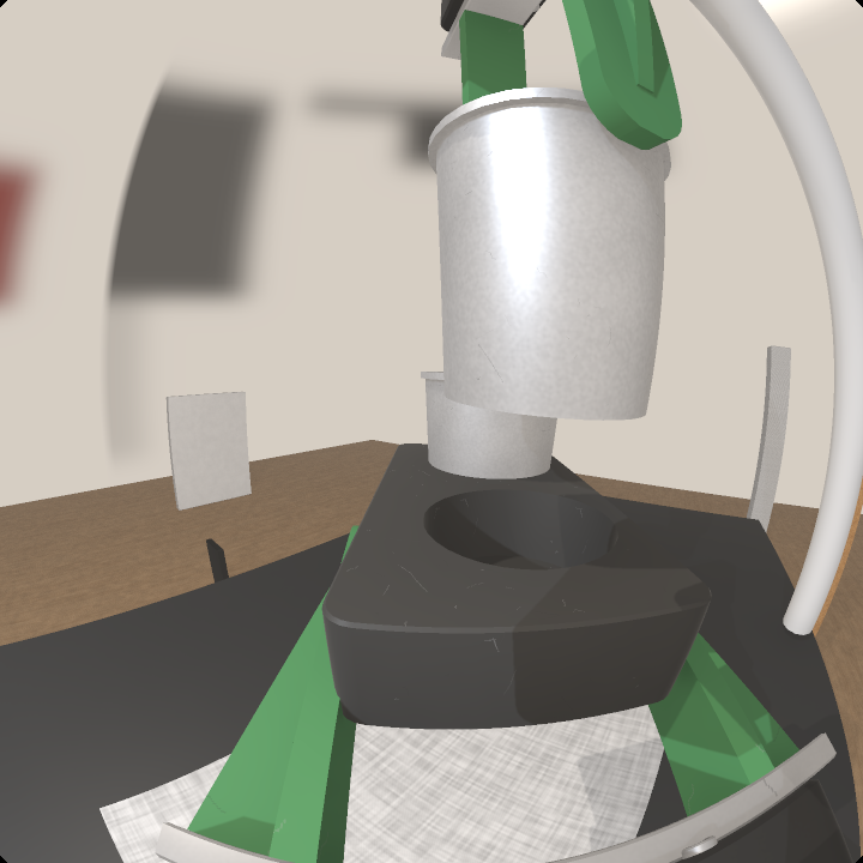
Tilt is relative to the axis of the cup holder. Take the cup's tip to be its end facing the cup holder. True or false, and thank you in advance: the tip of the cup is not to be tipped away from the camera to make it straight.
True
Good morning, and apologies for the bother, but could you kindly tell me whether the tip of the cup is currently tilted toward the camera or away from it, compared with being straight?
Away
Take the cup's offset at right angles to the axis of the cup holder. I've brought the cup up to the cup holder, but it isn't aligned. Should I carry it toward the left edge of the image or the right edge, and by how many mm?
The left edge, 2.8 mm
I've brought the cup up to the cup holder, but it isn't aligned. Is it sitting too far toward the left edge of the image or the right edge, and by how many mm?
The right edge, 2.8 mm
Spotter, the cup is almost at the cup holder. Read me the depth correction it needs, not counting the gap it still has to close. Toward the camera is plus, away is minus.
-2.0 mm
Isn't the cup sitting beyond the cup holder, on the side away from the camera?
No
